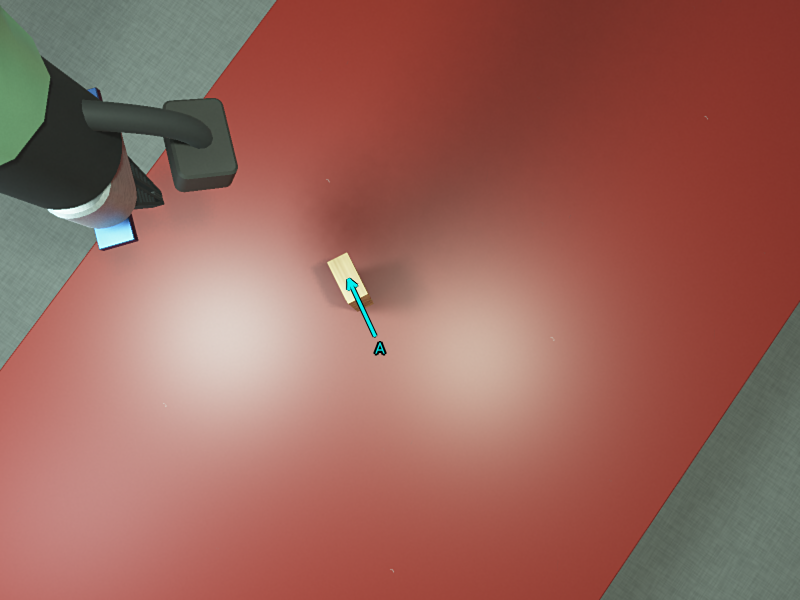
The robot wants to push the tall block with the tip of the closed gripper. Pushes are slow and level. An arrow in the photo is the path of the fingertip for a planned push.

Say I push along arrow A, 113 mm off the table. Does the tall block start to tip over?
Yes.
